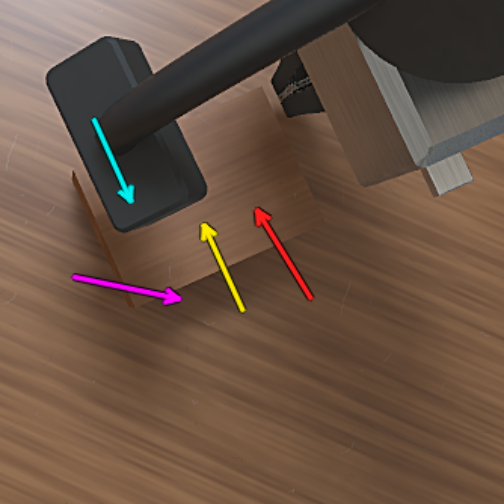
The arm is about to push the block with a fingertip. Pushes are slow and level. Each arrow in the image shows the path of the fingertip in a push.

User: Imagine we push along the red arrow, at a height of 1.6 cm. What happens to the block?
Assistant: It slides, and turns counterclockwise by about 20° (seen from above).
